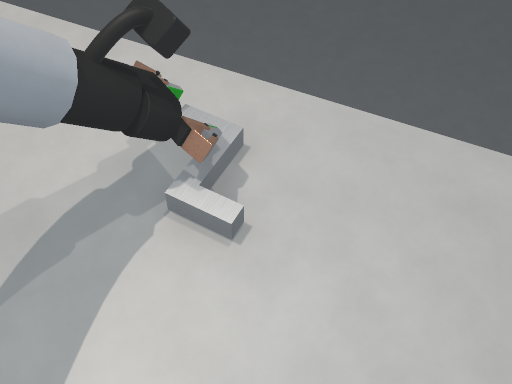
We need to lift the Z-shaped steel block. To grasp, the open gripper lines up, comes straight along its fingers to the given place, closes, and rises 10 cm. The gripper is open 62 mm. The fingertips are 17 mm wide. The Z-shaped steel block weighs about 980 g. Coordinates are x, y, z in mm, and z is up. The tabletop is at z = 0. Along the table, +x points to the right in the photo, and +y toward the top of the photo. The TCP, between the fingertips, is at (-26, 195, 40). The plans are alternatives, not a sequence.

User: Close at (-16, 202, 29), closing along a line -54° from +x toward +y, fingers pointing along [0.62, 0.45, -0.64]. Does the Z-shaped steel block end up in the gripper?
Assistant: No

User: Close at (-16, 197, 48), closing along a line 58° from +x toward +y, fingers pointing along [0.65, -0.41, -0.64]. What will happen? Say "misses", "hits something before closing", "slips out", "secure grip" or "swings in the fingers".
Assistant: misses

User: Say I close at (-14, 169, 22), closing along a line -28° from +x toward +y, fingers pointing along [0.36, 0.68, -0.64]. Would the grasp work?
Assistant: Yes.

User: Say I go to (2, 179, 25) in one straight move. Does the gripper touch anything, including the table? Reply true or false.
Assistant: true

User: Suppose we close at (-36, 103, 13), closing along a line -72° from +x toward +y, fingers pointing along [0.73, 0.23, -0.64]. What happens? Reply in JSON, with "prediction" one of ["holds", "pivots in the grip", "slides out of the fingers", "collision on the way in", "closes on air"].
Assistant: {"prediction": "slides out of the fingers"}

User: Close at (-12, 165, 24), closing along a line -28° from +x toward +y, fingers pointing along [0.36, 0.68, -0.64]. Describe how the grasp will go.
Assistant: It's held firmly, and lifts cleanly.

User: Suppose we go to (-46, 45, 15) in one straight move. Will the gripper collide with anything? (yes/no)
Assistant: yes
